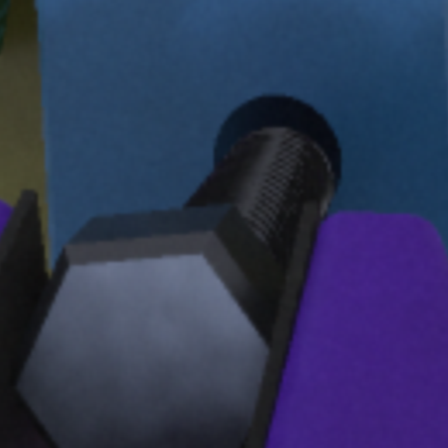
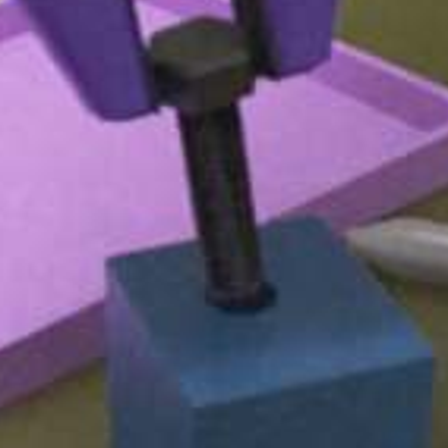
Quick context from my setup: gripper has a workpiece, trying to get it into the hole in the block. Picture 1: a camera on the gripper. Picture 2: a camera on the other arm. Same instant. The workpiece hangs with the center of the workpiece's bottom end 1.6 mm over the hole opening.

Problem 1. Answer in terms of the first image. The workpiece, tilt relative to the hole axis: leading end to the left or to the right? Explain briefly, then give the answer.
Leading end at [278, 182]
30 mm back along its center line: [172, 338]
If it were straight, that would be at [88, 335]
The difference has a component of 81.9 px to the right
At about 18.8 px/mm, that's 81.9 / 18.8 = 4.4 mm
Its back end leans asin(4.4 / 30) = 8° that way, so its leading end points to the left
Answer: left
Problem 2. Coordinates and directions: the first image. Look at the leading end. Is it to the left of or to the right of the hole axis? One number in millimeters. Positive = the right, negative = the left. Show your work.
Leading end at [278, 182], hole at [277, 161]
Gap along the axis ≈ 1.6 mm
Pushed straight in, it lands at [285, 177]
Its miss has a component of 8.5 px to the right
Scale that way ≈ 13.83 px/mm
Offset = 8.5 / 13.83 = 0.6 mm
Answer: 0.6
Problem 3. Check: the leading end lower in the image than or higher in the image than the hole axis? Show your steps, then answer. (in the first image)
Leading end at [278, 182], hole at [277, 161]
Gap along the axis ≈ 1.6 mm
Pushed straight in, it lands at [285, 177]
Its miss has a component of 15.0 px toward the bottom of the picture
Scale that way ≈ 14.4 px/mm
Offset = 15.0 / 14.4 = 1.0 mm
Answer: lower
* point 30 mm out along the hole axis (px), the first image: [90, 304]
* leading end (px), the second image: [233, 280]
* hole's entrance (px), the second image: [240, 294]
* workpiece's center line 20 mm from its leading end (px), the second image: [213, 149]
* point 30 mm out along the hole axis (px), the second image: [246, 84]
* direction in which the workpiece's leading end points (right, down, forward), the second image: [0.21, 0.78, 0.58]
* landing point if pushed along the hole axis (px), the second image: [233, 290]
